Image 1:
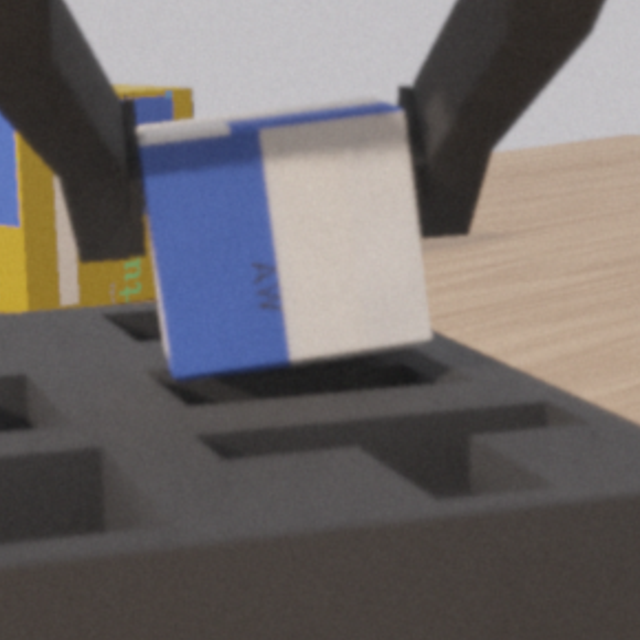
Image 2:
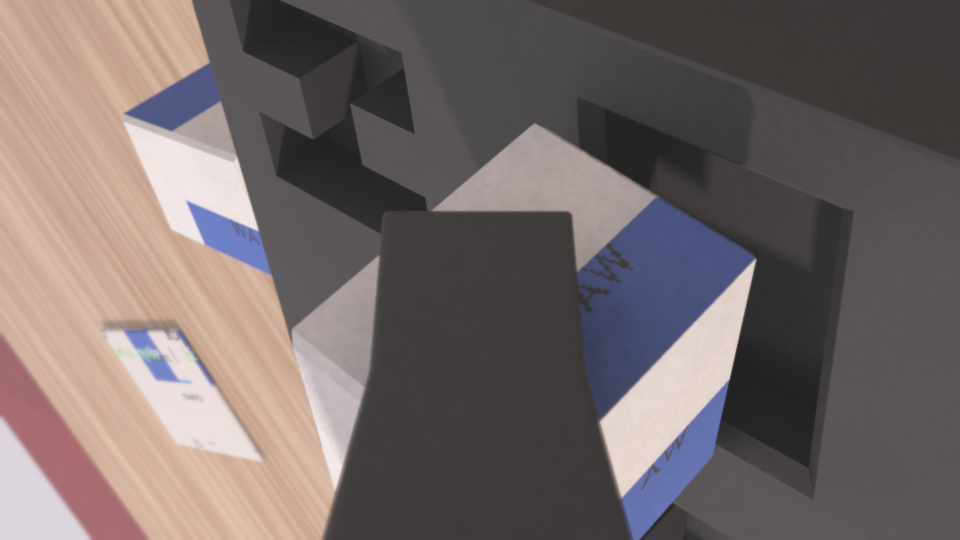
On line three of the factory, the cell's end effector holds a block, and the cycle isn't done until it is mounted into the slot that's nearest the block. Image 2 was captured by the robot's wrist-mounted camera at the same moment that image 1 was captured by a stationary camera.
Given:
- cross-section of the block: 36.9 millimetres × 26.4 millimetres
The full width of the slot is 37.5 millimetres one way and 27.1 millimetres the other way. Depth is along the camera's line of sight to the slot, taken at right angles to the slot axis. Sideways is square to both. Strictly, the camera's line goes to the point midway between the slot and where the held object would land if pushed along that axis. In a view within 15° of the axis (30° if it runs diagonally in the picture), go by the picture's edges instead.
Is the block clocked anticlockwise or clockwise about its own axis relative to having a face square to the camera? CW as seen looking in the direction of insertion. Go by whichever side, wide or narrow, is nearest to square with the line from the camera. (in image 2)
Anticlockwise
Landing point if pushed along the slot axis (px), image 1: (296, 368)

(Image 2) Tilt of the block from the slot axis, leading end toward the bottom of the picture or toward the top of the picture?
Up

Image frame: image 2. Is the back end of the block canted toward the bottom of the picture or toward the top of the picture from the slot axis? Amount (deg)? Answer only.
Down, 2°
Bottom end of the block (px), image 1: (295, 349)
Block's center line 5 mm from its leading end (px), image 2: (605, 324)

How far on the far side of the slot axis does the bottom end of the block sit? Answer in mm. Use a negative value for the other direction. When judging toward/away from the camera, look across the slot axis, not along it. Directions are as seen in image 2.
3

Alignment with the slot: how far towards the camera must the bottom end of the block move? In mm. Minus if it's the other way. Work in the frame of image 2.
3
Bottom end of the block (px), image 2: (634, 295)
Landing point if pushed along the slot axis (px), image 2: (650, 281)
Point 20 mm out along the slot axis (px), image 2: (581, 422)
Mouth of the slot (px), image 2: (699, 306)
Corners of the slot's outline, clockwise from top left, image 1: (159, 371), (403, 350), (459, 379), (199, 403)

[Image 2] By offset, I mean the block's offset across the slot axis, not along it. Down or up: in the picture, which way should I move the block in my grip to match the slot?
down

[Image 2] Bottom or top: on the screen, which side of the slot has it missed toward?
top
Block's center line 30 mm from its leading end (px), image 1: (268, 147)
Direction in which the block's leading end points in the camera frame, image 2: [0.67, -0.60, 0.43]
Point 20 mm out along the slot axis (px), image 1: (302, 238)
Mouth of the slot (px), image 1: (307, 375)

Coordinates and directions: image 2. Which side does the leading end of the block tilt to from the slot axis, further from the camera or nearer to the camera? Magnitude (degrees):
Nearer, 5°

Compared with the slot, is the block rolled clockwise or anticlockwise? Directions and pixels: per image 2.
Clockwise

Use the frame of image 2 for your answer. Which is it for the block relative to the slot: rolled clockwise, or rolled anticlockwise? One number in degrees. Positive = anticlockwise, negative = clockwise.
-9

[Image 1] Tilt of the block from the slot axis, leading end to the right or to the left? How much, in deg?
Right, 5°
